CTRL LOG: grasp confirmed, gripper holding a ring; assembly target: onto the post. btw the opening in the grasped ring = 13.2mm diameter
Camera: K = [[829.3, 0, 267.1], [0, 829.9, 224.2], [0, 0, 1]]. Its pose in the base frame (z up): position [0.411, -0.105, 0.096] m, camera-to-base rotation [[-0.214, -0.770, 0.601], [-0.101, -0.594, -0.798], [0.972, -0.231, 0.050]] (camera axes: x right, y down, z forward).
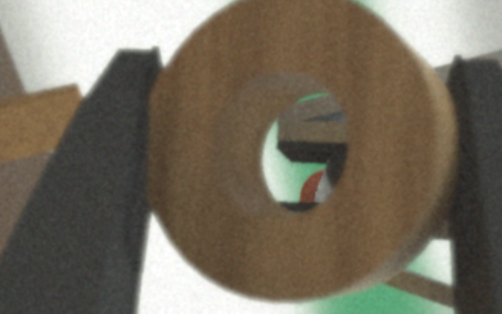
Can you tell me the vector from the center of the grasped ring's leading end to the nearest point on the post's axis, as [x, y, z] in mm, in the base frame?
[-1.6, -0.8, 3.4]

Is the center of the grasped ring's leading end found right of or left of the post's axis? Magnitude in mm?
left, 3.7 mm

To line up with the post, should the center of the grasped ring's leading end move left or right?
right

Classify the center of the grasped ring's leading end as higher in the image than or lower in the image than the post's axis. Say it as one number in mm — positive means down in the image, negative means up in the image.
-0.9

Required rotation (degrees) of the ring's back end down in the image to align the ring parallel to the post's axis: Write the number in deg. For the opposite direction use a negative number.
0

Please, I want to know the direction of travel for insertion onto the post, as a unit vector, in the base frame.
[0.58, -0.81, 0.08]

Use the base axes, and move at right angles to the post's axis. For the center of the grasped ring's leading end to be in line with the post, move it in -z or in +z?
+z

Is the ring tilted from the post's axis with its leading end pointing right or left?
right

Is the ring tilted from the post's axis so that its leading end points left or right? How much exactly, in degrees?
right, 21°
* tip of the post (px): (354, 171)
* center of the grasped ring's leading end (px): (322, 157)
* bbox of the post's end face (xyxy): [326, 143, 382, 199]
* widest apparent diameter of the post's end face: 57 px
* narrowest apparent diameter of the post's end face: 56 px
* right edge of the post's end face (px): (382, 171)
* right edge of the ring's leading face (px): (462, 152)
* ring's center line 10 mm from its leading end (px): (287, 147)
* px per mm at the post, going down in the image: 9.1
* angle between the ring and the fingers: 63°
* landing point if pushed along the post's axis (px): (320, 163)
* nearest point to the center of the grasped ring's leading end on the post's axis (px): (358, 166)
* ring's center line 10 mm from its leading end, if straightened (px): (325, 147)
